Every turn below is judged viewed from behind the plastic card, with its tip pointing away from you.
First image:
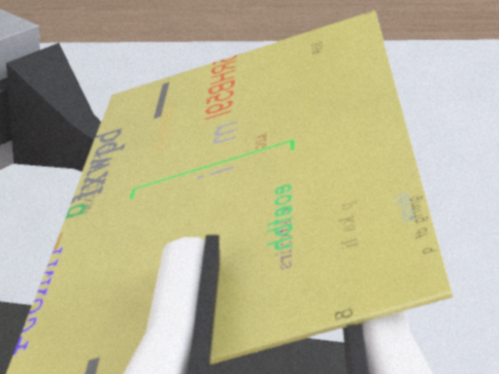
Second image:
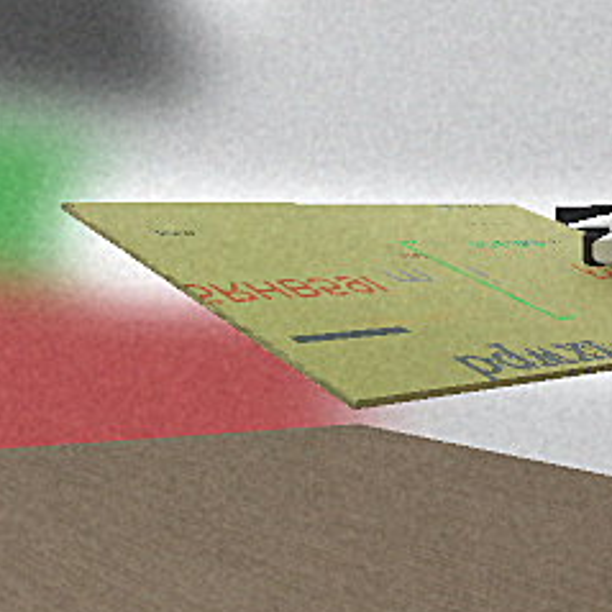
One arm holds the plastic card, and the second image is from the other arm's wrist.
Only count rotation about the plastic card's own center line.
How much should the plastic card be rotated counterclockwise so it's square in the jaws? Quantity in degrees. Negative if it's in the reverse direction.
-19
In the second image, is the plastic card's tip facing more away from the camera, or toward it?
Toward
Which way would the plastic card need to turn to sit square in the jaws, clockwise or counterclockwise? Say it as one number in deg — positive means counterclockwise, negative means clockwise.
-19
